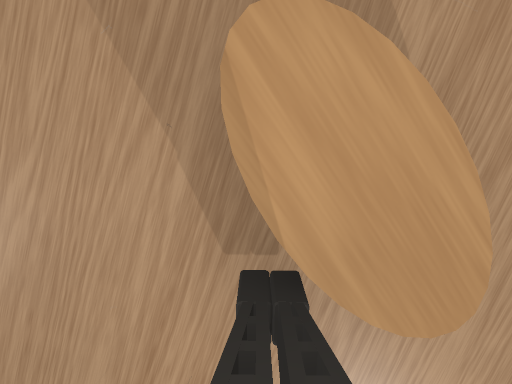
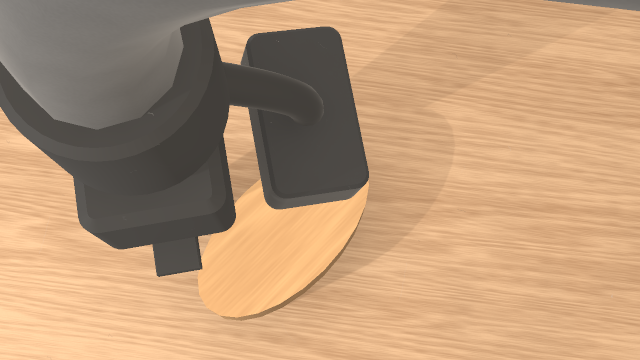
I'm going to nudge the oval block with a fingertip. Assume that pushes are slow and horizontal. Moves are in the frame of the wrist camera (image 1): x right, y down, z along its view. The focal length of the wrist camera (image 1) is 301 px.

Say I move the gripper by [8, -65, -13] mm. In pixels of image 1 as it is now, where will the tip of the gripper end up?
[295, 89]

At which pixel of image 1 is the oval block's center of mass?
[348, 177]

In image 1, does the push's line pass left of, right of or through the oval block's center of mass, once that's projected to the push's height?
Left of it

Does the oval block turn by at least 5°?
Yes.
